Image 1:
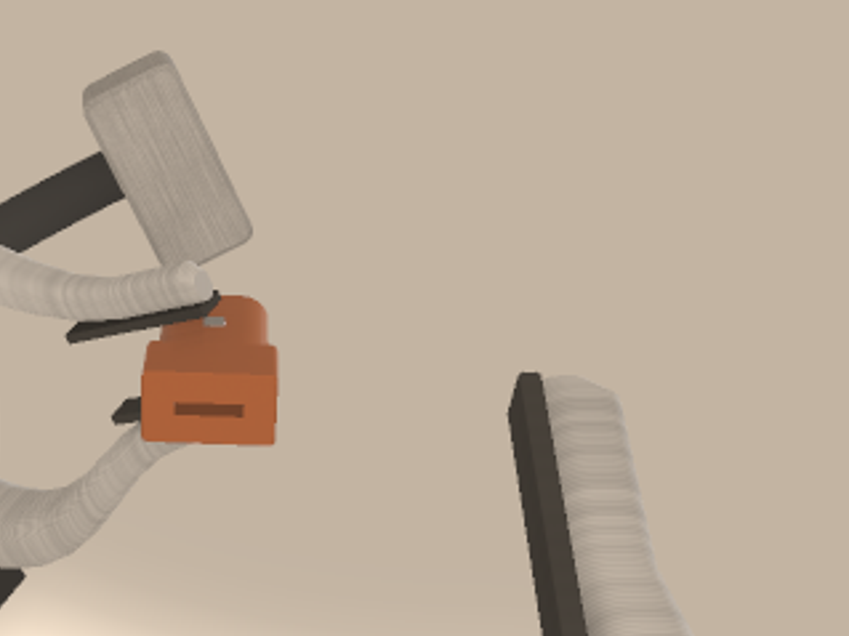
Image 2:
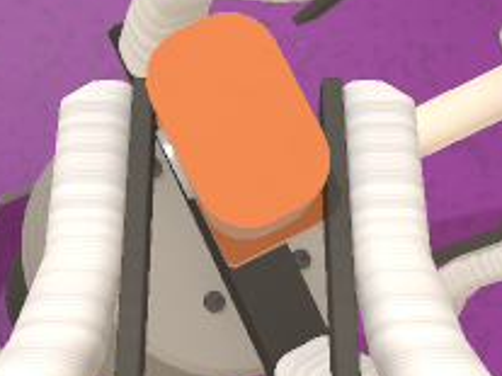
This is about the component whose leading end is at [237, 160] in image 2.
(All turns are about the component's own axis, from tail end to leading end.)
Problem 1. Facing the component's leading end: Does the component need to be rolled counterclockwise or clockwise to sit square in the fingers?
counterclockwise
